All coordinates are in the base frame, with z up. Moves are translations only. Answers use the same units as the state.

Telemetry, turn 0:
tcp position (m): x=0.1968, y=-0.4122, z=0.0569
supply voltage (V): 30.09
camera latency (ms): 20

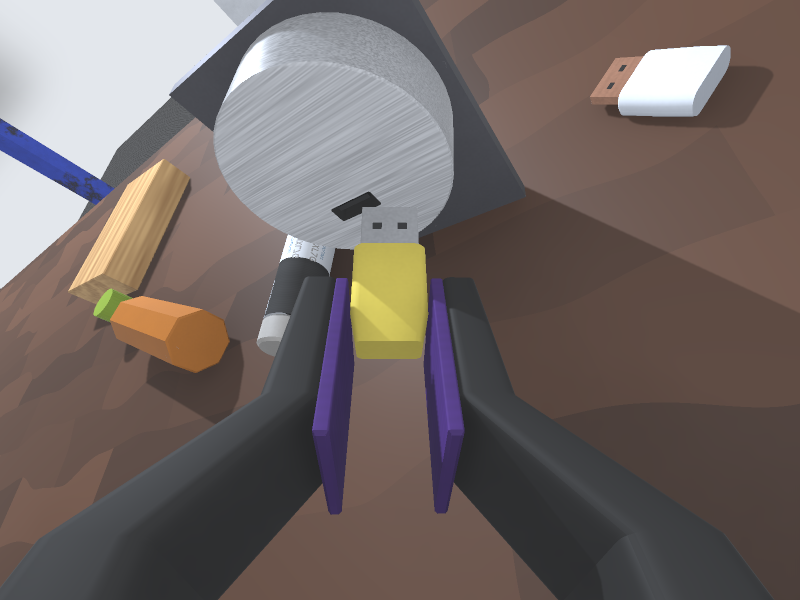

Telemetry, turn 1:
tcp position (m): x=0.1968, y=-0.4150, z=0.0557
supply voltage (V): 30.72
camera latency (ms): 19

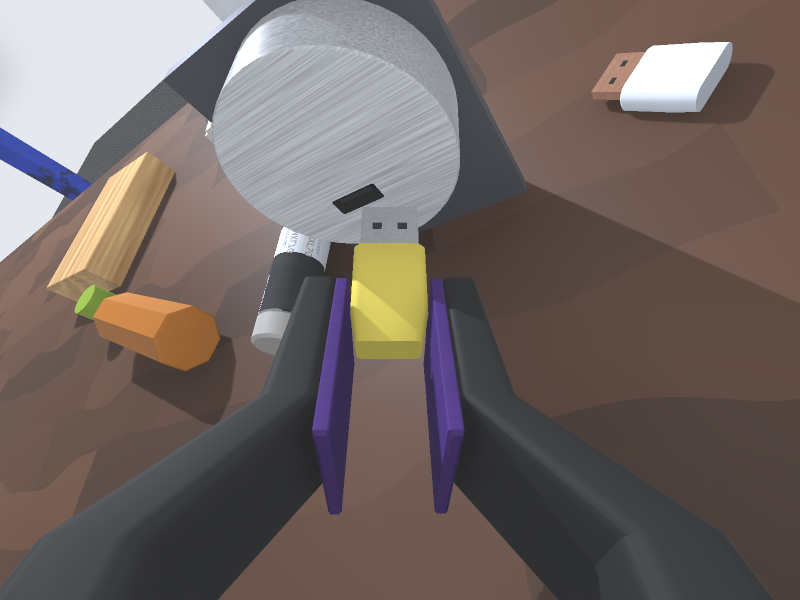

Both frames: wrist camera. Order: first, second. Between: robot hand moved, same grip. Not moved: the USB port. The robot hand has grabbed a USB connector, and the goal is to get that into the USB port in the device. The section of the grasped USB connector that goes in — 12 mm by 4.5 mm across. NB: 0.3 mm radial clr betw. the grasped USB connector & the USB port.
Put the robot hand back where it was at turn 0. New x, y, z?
x=0.1968, y=-0.4122, z=0.0569

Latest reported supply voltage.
30.72 V
